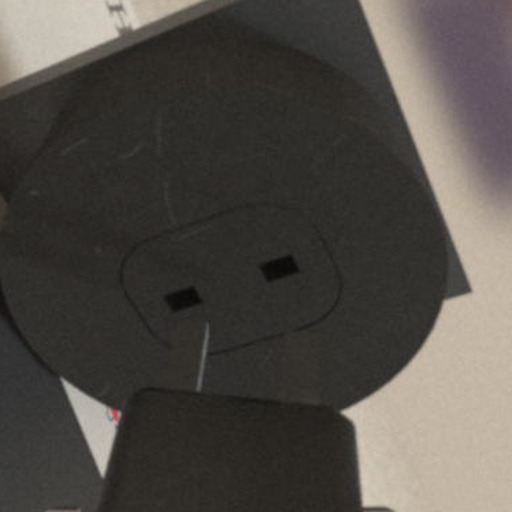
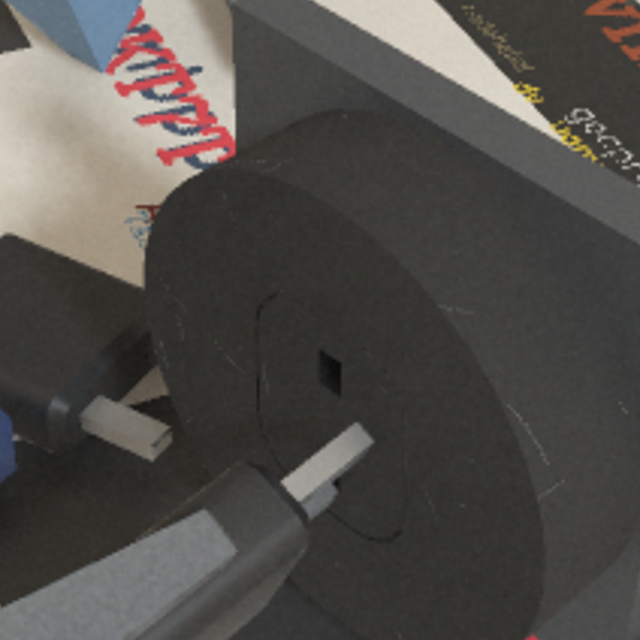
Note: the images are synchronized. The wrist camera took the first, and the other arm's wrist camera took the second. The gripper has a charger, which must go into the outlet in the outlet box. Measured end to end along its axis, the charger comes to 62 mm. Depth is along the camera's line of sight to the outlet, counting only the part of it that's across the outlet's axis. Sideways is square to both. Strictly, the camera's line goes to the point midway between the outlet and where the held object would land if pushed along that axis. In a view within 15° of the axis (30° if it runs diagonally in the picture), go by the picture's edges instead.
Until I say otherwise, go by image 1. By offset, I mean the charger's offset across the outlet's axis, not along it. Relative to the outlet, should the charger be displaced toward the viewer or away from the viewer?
Toward the viewer
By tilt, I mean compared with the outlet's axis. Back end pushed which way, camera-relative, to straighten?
Toward the camera.
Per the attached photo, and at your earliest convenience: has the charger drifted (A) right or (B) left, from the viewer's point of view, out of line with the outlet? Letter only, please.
A
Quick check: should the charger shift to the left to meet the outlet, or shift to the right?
It should shift to the left.
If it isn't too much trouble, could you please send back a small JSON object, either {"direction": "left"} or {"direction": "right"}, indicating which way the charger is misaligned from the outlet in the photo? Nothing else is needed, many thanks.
{"direction": "right"}
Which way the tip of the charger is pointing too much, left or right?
It points too much to the right.
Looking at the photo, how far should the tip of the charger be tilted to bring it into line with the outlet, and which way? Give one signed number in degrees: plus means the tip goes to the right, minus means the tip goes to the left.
-5°
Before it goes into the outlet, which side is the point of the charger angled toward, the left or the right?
It's angled toward the right.
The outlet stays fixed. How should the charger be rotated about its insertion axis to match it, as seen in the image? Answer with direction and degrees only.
counterclockwise 25 degrees
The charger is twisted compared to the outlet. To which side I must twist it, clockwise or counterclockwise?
Counterclockwise
